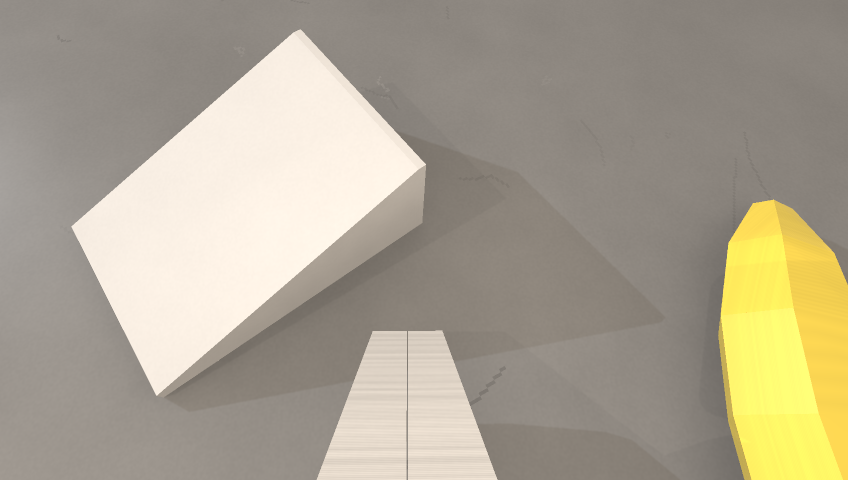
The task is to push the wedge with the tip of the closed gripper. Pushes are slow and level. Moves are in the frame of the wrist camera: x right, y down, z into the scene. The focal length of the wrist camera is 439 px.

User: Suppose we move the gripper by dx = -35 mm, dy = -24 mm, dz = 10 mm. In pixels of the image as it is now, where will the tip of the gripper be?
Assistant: (255, 239)

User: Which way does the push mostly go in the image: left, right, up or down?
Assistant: left

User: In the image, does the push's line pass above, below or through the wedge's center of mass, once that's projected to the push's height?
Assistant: Below it

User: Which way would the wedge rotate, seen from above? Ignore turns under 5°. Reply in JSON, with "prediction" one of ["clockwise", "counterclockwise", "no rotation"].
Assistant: {"prediction": "clockwise"}

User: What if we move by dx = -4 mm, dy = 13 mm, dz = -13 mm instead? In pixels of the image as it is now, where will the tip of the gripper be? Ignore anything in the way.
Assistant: (379, 452)
